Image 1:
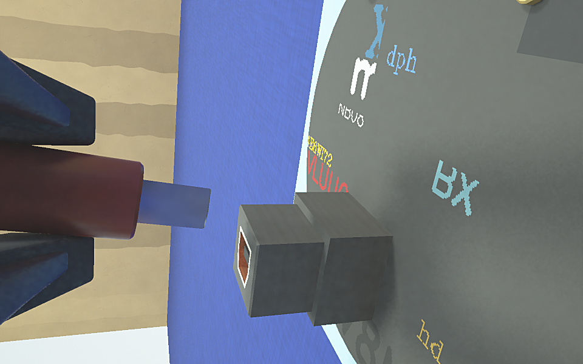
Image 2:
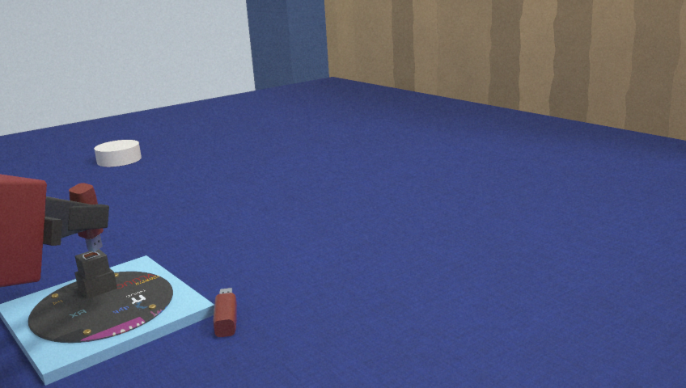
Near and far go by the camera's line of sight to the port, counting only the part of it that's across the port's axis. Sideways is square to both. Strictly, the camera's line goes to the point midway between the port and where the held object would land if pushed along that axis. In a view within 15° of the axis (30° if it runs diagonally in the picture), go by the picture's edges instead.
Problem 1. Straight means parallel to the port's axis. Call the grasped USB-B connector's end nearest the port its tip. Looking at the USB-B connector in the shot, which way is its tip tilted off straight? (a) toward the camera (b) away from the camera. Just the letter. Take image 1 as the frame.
b

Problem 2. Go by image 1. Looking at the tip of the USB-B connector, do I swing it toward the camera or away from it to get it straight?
Toward

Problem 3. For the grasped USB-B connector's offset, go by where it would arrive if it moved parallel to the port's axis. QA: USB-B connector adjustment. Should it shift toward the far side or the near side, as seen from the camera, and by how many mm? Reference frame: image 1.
Far side, 5.4 mm

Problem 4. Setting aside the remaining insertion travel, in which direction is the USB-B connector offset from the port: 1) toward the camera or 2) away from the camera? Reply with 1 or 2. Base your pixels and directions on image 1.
1

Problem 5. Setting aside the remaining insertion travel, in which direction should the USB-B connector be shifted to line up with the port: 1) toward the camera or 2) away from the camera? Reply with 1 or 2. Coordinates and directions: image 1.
2

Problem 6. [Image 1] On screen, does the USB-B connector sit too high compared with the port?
Yes

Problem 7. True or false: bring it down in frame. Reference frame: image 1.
True

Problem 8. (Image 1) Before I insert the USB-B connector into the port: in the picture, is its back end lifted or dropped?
Lifted
